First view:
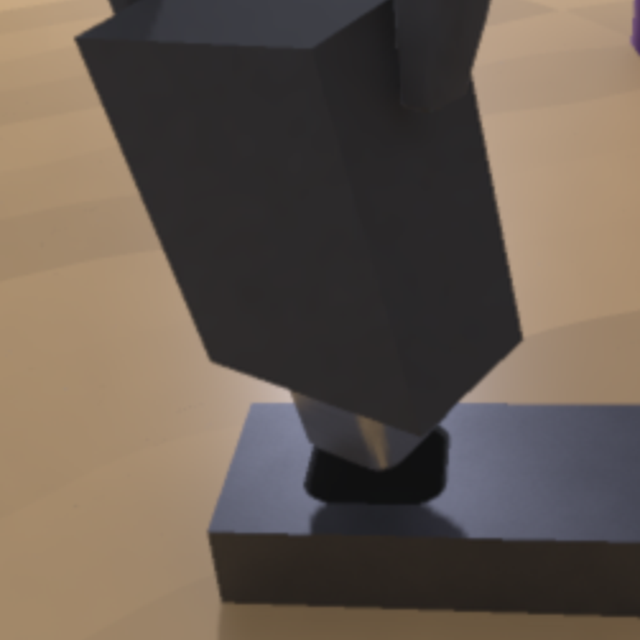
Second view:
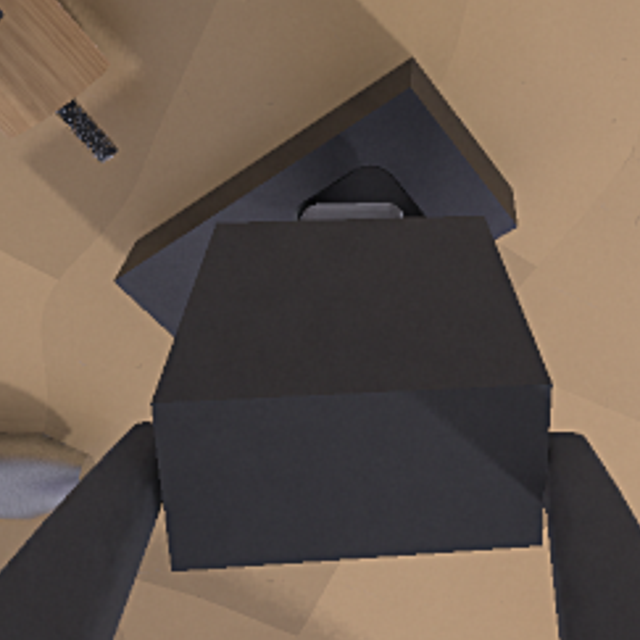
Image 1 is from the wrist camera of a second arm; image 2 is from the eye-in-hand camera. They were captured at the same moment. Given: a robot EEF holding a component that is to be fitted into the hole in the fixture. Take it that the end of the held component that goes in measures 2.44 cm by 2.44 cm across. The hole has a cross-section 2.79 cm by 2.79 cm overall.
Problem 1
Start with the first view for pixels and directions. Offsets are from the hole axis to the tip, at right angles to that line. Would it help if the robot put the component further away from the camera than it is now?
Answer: Yes
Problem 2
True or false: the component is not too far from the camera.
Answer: True
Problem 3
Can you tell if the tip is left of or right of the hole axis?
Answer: right
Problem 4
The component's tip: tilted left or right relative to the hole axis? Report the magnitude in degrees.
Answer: 11 degrees right
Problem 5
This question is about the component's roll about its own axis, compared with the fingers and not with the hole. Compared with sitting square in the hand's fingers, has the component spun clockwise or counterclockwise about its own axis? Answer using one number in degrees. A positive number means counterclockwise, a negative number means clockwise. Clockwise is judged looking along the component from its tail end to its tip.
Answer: 1
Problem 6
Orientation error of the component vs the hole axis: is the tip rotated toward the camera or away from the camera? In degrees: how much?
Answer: 3 degrees away
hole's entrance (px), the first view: [378, 460]
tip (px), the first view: [380, 424]
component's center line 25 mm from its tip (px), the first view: [349, 325]
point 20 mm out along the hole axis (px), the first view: [372, 381]
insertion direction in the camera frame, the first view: [0.09, 0.80, 0.59]
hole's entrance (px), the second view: [364, 228]
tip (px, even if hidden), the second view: [353, 248]
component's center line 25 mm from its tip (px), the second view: [354, 294]
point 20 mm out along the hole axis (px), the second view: [358, 273]
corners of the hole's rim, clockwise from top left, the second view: [286, 216], [375, 160], [441, 239], [354, 290]
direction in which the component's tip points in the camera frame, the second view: [-0.11, -0.35, 0.93]
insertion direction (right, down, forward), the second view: [-0.01, -0.51, 0.86]
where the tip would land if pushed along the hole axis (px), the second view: [357, 226]
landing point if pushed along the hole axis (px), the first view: [383, 464]
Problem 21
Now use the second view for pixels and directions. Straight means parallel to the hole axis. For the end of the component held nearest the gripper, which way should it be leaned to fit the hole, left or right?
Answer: left
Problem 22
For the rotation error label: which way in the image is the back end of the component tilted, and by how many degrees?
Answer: Right, 4°
